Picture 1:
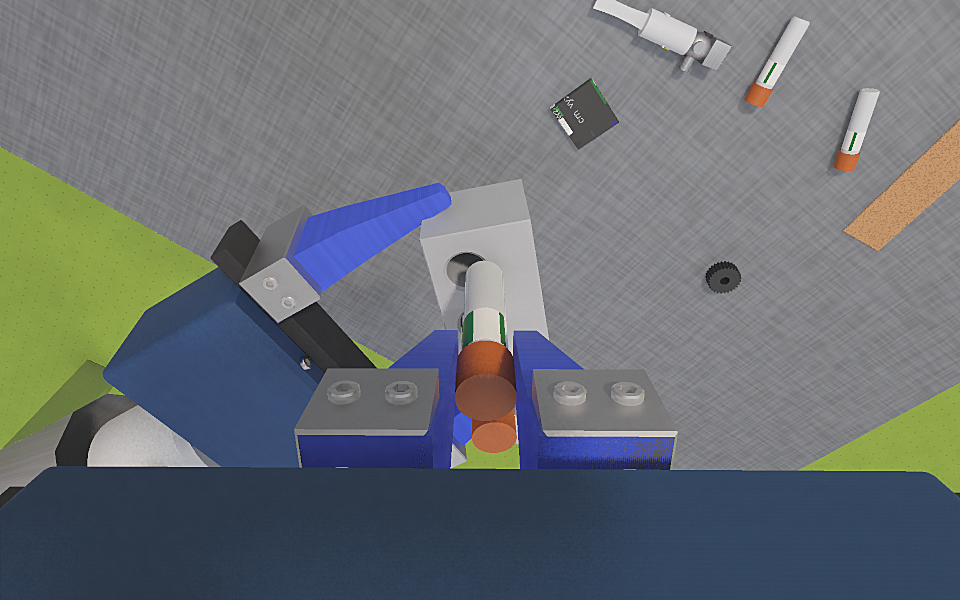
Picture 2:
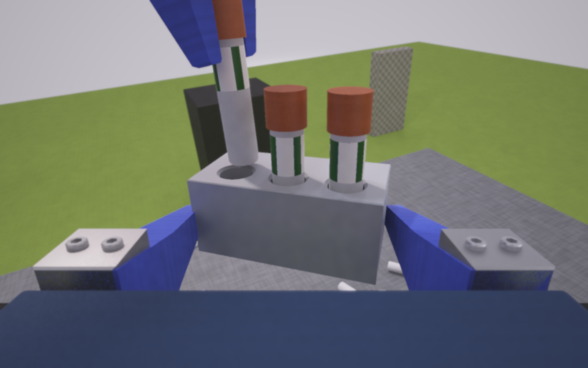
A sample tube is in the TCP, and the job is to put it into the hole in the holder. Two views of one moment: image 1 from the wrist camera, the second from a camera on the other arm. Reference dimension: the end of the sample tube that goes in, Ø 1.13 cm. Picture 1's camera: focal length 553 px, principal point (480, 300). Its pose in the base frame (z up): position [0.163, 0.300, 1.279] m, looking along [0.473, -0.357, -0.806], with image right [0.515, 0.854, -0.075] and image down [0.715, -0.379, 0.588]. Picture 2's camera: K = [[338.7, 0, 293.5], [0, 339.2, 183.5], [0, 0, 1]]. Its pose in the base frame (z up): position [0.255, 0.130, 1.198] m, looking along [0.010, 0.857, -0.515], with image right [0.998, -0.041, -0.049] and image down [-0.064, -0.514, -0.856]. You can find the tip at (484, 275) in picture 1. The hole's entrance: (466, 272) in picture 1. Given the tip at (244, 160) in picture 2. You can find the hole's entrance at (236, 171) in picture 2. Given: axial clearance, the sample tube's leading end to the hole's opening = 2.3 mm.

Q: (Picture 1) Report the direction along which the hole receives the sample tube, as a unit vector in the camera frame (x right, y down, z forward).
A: [-0.03, -0.57, 0.82]
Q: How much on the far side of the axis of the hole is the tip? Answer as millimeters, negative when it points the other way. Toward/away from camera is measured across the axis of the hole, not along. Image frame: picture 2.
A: 4
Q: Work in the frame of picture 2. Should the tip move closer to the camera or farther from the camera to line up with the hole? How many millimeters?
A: 4 mm closer
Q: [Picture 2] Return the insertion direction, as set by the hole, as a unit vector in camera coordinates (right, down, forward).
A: [0.02, 0.90, 0.43]
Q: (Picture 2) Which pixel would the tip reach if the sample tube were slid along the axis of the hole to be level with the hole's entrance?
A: (244, 166)
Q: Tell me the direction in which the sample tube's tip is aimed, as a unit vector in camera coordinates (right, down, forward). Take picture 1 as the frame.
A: [0.00, -0.53, 0.85]
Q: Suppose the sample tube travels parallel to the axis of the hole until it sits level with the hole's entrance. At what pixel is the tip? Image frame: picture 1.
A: (484, 271)
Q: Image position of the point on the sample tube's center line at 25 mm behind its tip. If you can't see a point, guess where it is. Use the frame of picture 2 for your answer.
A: (233, 93)
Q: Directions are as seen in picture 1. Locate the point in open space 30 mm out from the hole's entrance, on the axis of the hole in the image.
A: (467, 332)
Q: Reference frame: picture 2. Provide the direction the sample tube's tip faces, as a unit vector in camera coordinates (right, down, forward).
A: [0.08, 0.90, 0.42]
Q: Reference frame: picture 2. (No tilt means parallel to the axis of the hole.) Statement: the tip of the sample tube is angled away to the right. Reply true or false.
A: true
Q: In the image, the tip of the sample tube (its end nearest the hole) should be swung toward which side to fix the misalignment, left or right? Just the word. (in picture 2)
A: left
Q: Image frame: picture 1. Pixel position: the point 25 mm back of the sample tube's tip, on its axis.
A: (484, 322)
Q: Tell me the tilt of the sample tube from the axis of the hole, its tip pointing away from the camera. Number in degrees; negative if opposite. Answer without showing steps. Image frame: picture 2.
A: -0.6
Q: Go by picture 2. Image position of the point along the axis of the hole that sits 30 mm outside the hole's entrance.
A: (227, 87)
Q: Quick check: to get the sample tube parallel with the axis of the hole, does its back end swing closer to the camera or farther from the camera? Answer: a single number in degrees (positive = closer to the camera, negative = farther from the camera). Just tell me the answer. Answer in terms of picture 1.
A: -2.9
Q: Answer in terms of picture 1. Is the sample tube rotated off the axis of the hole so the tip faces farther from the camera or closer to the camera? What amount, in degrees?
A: 2.9° farther
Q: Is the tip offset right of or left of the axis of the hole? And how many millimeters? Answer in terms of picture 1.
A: 5 mm right
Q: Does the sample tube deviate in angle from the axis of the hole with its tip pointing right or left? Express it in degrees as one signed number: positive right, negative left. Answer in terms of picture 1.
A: 1.4
